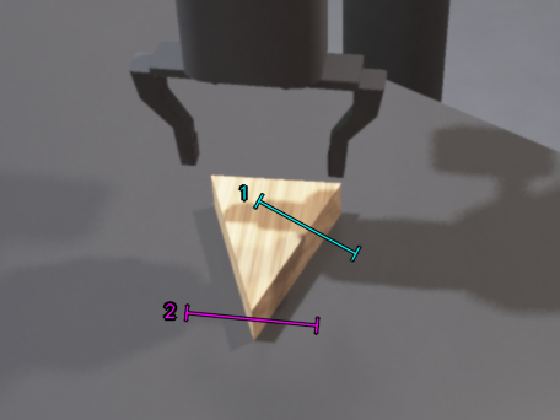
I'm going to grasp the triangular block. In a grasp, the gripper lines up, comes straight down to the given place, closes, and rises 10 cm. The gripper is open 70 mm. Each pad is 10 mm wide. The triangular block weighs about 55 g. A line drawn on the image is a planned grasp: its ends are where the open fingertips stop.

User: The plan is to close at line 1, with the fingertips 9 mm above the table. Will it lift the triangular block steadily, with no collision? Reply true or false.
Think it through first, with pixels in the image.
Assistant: Open fingertips: (258, 201) and (355, 253)
Way in: a finger hits the triangular block at (251, 186).
Answer: false
